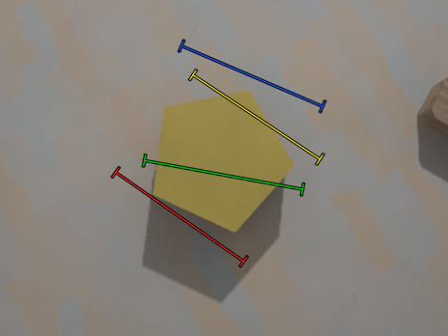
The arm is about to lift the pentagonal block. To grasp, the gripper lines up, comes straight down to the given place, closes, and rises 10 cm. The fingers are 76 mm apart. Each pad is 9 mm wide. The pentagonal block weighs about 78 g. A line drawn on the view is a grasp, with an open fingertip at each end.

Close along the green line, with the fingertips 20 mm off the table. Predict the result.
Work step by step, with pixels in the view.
Open fingertips: (144, 160) and (302, 189)
Way in: clear.
The fingers overlap it by 11 mm from their tips.
Width at the pads: 58 mm
Once gripped, the pads press on it about 20° from head-on.
Weight: about 78 g
Center of mass: (218, 160), 7 mm horizontally from the middle of where it's gripped
The pads can hold that.
Answer: It's held firmly, and lifts cleanly.
